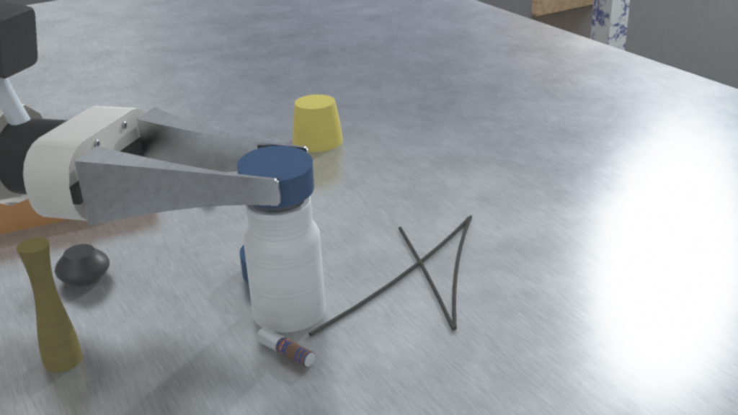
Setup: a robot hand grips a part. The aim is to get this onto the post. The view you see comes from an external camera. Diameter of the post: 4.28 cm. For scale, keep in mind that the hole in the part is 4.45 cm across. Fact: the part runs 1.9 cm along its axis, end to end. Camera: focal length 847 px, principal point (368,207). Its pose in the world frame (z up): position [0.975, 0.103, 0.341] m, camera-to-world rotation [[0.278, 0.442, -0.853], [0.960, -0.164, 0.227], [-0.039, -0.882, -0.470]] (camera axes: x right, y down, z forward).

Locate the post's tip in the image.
(278,200)

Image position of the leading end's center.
(277,189)

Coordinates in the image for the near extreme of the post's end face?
(279,214)

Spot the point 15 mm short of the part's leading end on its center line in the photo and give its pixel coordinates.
(275,168)

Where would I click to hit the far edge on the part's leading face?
(275,171)

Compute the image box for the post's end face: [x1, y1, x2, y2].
[246, 186, 309, 215]

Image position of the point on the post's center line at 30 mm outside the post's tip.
(273,158)

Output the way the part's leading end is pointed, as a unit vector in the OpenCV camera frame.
[0.01, 0.86, 0.52]

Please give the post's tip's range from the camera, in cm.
55.7 cm

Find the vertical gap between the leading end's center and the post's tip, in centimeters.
0.8 cm

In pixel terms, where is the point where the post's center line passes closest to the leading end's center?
(277,189)

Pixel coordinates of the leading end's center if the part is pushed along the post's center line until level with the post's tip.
(278,200)

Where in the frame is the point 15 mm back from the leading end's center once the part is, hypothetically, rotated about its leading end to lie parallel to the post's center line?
(274,168)

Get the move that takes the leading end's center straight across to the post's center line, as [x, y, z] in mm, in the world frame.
[0.1, 0.0, 0.0]

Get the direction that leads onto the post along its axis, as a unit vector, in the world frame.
[0.00, 0.00, -1.00]

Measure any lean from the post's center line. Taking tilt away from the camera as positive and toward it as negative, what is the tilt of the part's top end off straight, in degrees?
-3°

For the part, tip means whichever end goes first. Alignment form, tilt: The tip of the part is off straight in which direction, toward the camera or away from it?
The tip is off straight by 3° away from the camera.

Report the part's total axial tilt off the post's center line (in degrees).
3°
